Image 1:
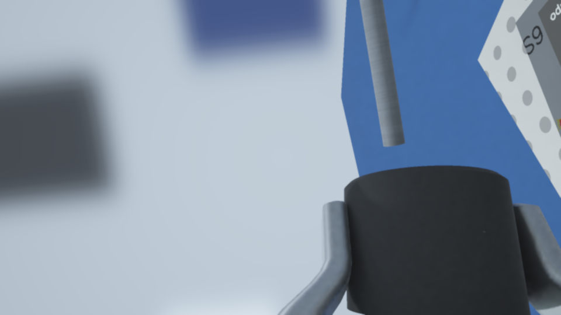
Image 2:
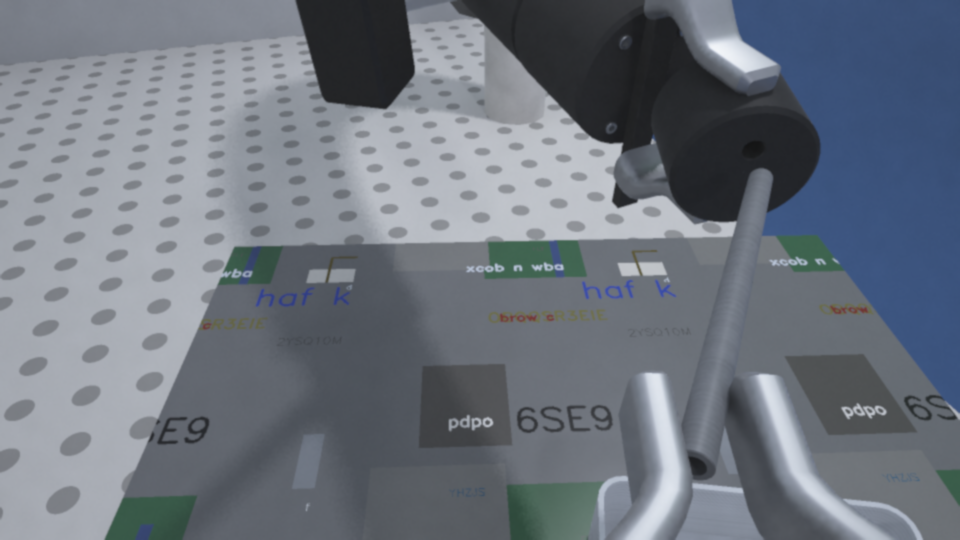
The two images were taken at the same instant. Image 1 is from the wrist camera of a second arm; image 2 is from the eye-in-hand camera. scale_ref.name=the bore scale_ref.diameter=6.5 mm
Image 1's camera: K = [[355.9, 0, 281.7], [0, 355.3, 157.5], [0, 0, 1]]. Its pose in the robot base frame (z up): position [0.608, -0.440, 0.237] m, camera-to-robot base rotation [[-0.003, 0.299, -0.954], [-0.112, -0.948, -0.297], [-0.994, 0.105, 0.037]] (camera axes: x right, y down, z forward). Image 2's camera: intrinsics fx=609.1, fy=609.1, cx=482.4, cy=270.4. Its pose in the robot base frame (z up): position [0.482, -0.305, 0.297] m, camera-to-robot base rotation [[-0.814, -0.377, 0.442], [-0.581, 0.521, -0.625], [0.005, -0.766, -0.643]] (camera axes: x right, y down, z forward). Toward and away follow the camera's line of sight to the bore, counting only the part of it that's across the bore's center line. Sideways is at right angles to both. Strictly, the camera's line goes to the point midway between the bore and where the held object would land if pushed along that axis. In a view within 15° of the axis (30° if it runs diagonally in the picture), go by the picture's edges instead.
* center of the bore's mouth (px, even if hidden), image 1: (392, 184)
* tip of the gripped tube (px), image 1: (394, 144)
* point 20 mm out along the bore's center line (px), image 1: (387, 121)
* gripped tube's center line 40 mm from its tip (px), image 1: (372, 8)
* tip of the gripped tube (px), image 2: (760, 178)
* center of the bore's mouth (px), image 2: (753, 150)
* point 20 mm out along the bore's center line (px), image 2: (774, 193)
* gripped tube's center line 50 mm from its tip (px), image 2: (739, 268)
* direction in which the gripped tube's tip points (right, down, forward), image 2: [0.43, -0.51, 0.74]
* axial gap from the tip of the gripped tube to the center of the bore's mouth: 12.1 mm
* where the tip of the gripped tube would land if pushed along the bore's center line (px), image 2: (748, 153)
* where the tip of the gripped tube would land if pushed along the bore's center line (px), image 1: (397, 183)
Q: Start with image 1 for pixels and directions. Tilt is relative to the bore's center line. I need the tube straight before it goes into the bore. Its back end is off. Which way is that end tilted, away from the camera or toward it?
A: Toward the camera.
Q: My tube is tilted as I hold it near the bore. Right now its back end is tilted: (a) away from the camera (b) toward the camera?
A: b
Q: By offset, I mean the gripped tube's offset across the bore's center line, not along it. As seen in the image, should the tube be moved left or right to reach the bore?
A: Left
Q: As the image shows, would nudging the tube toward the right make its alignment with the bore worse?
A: Yes
